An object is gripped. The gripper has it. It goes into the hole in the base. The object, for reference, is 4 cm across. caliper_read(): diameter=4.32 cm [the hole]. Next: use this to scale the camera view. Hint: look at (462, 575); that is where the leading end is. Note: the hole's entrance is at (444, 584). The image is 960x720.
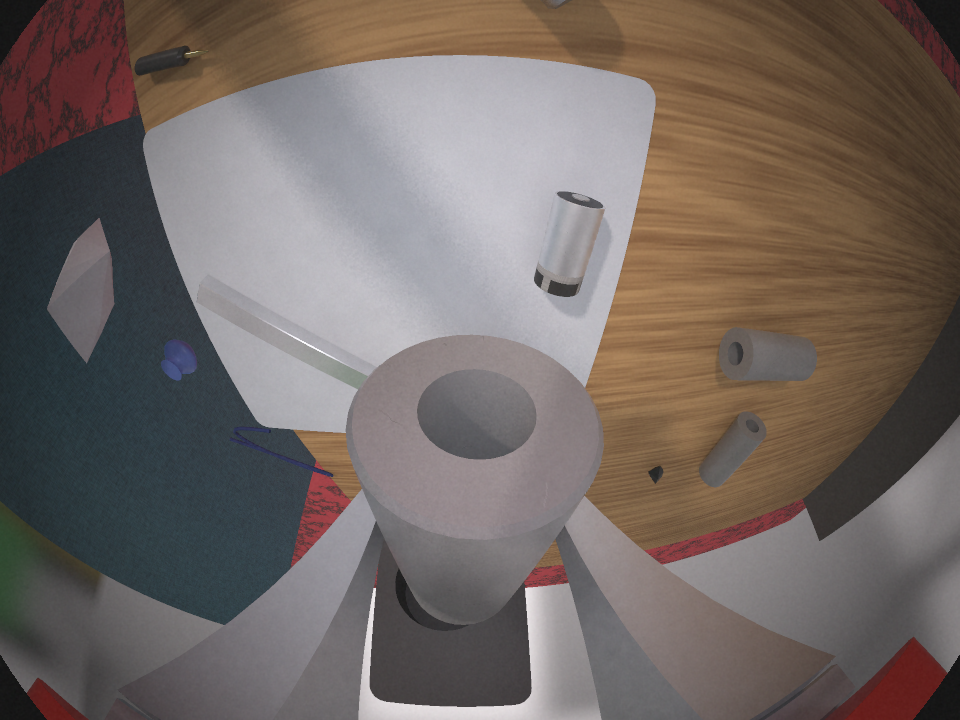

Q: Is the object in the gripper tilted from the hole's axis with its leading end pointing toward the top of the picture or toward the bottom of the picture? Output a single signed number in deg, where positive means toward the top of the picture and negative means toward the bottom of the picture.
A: -2
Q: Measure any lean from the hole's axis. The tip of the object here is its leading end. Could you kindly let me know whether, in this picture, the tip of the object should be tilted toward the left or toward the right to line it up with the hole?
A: The tip should be tilted toward the right.
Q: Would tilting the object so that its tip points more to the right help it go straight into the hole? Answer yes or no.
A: yes
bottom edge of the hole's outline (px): (442, 630)
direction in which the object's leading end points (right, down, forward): [-0.07, 0.76, 0.65]
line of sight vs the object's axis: 14°
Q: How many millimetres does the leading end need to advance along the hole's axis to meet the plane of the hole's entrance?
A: Hard to tell when looking along the axis: about 8 to 26 mm. A look from the side would help.
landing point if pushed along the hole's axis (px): (463, 585)
